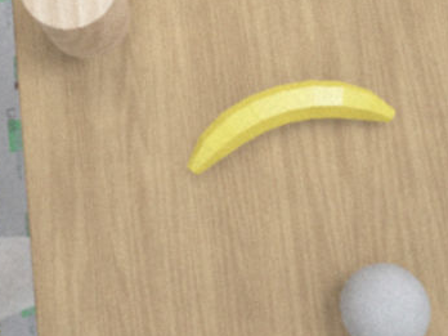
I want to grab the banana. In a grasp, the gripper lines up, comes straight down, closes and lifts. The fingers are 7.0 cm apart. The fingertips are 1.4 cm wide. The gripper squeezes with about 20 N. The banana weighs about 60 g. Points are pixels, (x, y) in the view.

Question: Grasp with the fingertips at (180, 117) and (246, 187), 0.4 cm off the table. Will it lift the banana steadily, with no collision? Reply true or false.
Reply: true
